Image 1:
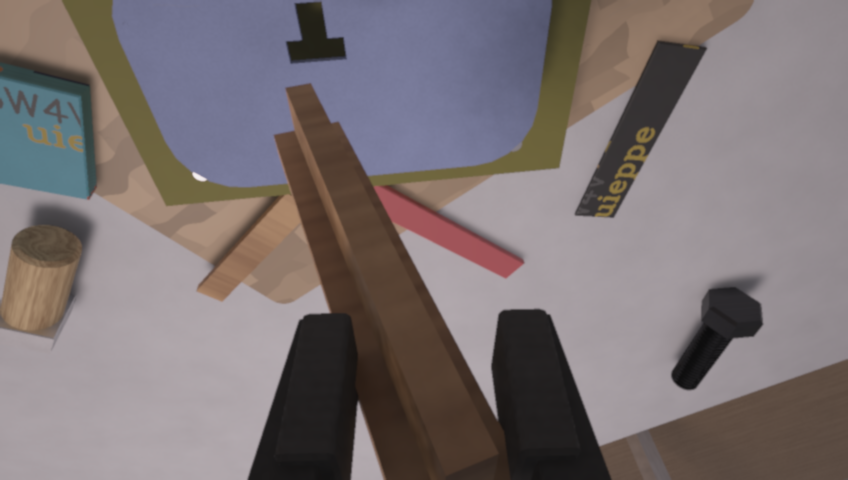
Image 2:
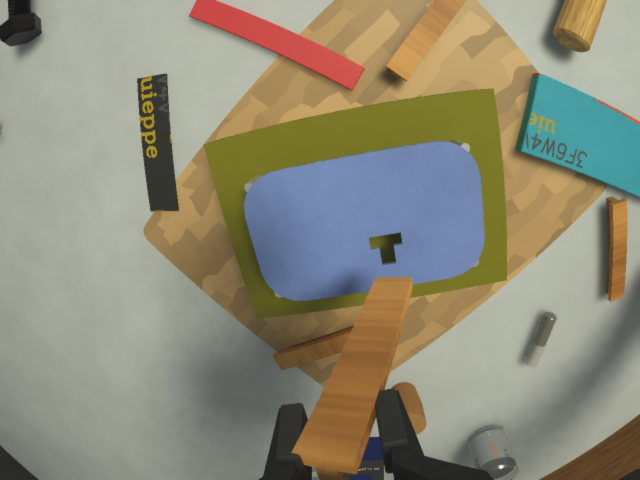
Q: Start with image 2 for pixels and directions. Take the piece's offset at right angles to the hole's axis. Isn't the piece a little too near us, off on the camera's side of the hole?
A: Yes
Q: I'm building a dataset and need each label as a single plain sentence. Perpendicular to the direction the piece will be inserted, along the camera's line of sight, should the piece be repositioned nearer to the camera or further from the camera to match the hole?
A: It should be repositioned further from the camera.
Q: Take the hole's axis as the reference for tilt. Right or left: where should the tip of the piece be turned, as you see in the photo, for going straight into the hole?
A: left
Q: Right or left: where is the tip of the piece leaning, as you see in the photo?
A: right
